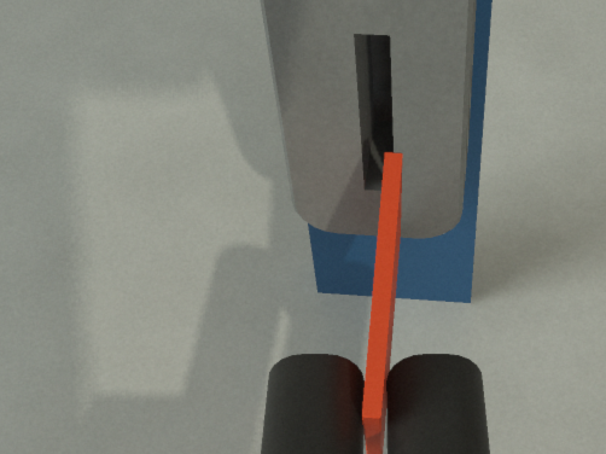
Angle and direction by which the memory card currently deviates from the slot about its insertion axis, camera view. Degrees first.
3° clockwise
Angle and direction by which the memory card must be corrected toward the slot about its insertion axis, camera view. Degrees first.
3° counterclockwise
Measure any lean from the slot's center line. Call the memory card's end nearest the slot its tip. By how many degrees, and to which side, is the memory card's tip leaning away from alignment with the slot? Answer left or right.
3 degrees, left
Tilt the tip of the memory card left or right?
Right
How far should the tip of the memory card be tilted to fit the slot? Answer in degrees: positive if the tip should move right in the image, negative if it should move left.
+3°
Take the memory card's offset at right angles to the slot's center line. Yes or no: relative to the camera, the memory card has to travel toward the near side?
Yes
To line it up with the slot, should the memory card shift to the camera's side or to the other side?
the camera's side
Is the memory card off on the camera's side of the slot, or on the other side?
the other side
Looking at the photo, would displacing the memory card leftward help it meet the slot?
Yes
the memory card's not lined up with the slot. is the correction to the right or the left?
to the left
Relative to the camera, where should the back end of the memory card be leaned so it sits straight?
Toward the camera
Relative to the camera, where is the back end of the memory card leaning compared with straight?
Away from the camera
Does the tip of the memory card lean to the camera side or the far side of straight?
It leans to the camera side, by 16°.
